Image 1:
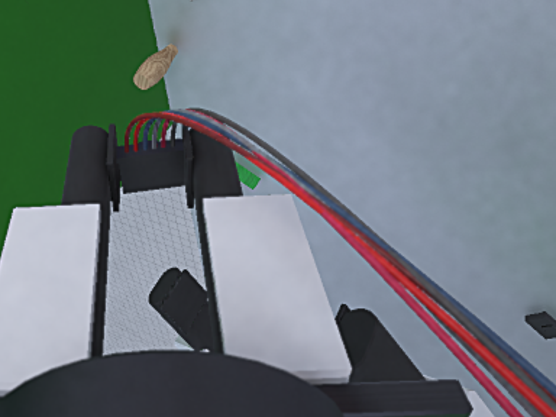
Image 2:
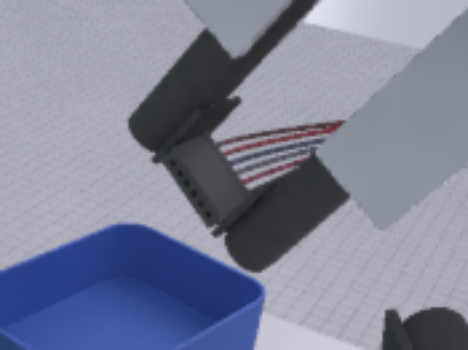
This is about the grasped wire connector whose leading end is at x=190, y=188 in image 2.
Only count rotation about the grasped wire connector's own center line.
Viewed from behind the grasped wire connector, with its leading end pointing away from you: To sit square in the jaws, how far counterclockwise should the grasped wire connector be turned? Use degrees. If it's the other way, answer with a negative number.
-6
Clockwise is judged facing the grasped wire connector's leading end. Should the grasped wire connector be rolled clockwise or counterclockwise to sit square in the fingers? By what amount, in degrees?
6° counterclockwise
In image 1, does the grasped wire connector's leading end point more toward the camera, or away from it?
away
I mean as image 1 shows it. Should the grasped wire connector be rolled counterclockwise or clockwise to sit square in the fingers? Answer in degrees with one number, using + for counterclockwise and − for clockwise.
-6
